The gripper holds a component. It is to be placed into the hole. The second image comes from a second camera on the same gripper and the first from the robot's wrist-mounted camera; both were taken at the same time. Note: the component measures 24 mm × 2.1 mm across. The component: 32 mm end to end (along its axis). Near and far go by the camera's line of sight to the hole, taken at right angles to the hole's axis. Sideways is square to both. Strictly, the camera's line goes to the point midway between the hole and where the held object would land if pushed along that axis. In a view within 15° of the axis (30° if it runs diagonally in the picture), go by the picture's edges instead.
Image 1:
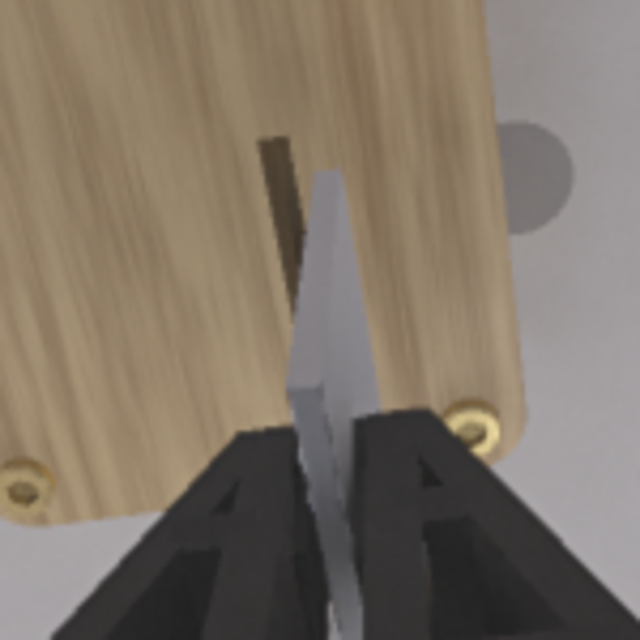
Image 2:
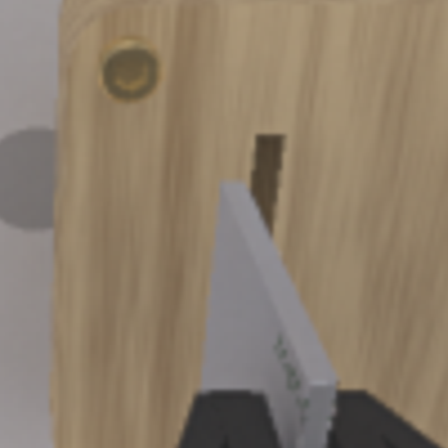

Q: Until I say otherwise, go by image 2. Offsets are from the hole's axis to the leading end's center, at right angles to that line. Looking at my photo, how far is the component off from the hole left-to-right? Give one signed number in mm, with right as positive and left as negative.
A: -4.6 mm
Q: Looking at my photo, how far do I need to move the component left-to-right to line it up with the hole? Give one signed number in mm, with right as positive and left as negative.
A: +4.6 mm
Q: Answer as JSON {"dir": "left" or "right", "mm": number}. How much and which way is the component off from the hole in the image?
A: {"dir": "left", "mm": 4.6}
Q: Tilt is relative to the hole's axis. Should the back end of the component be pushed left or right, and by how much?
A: Left, 3°
